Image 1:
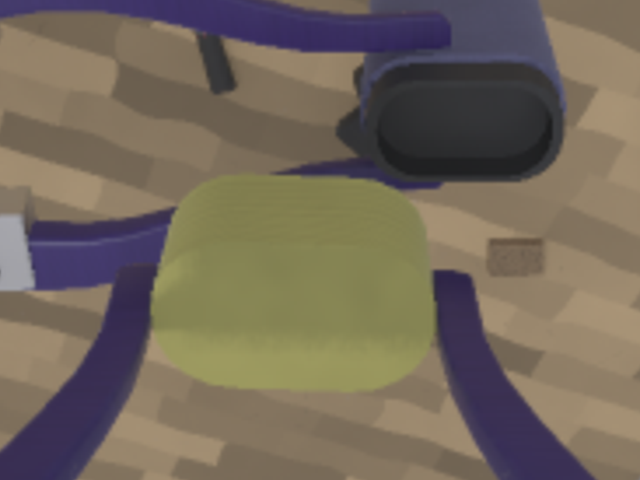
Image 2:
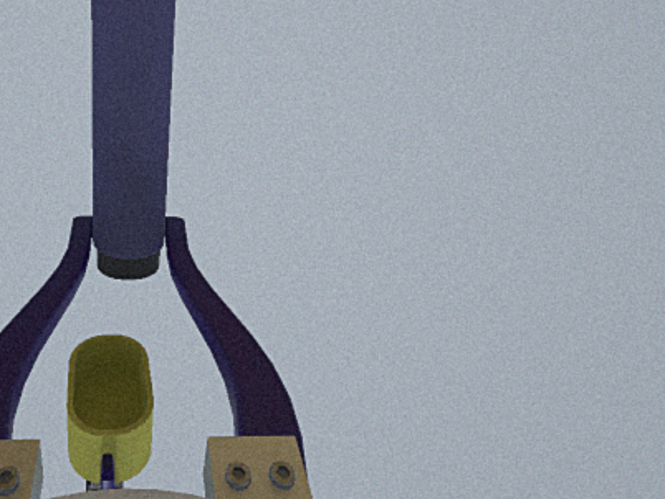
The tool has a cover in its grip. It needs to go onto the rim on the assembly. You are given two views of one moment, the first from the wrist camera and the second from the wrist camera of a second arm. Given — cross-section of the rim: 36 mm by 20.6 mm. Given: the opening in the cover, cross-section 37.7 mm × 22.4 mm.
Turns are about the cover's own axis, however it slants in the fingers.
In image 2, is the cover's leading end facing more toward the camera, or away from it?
toward
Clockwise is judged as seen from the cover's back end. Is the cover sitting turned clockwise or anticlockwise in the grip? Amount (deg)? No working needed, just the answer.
0 deg
